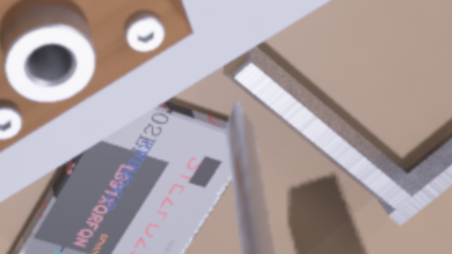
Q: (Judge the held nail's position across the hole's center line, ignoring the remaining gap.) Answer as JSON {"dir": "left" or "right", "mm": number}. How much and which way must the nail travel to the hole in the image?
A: {"dir": "left", "mm": 24}
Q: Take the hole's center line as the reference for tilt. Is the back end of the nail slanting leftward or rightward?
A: It slants leftward.
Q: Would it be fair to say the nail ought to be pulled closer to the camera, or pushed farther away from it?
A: pulled
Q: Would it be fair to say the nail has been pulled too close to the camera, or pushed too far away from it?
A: pushed
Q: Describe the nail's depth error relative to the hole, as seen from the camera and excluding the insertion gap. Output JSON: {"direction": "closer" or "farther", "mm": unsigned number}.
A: {"direction": "farther", "mm": 9}
